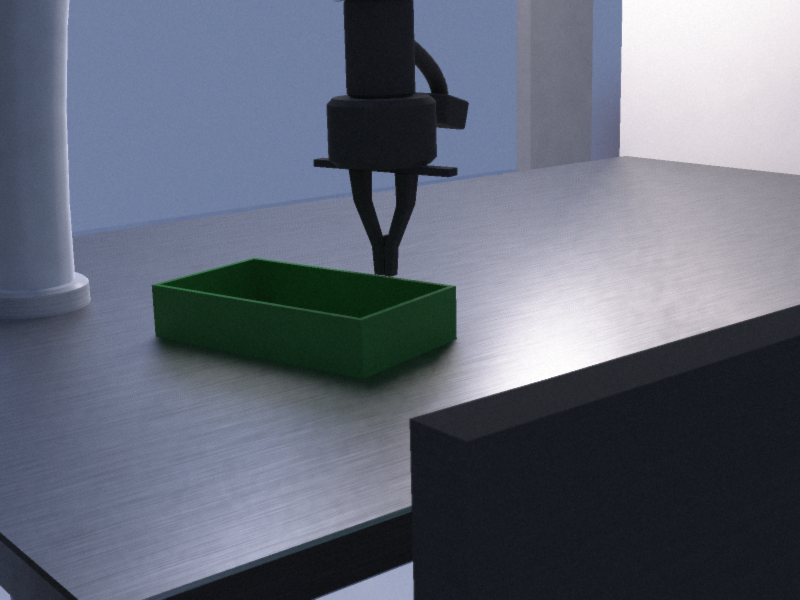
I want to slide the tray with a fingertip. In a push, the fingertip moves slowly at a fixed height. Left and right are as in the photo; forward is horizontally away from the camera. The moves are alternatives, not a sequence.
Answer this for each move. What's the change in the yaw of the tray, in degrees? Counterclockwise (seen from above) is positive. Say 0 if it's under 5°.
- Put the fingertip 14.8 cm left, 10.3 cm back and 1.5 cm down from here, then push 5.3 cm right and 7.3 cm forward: -28
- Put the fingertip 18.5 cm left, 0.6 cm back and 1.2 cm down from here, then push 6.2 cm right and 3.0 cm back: 0
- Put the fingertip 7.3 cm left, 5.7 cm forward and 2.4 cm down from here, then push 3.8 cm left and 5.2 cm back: 13
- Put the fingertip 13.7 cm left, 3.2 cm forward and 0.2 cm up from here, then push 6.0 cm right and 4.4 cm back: -11
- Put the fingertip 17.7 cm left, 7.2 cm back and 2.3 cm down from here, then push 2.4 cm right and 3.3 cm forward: -11
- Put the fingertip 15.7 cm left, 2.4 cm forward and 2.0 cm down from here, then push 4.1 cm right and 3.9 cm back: 0
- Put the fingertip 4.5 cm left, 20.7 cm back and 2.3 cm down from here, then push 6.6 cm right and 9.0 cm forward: 26
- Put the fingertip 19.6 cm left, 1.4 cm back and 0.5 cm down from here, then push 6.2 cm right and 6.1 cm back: 14
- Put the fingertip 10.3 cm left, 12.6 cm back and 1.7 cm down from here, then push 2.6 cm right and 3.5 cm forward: 0
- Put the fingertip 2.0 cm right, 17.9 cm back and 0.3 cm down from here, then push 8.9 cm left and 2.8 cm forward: -24
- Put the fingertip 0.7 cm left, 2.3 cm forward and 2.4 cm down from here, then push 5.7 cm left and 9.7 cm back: 0
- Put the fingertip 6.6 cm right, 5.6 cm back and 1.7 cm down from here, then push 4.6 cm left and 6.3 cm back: -21
